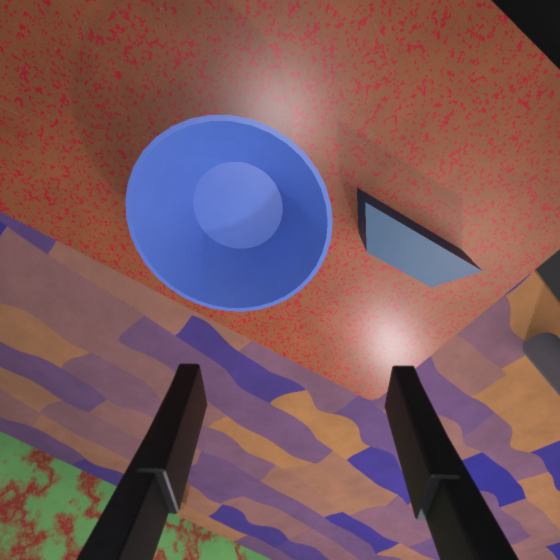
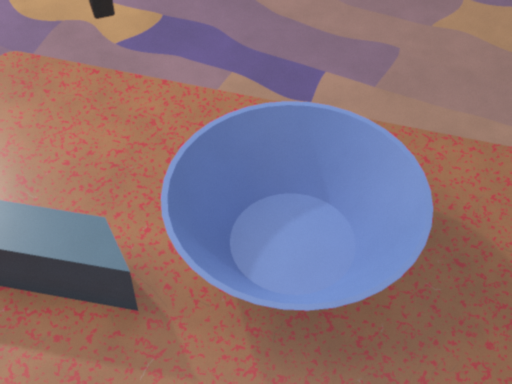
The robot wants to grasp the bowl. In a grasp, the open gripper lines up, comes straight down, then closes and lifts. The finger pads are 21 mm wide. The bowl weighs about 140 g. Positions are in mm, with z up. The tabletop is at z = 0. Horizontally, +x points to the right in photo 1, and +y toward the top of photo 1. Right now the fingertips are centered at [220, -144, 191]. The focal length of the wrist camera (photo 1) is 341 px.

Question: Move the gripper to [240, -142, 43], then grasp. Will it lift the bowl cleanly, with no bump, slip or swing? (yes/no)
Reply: no
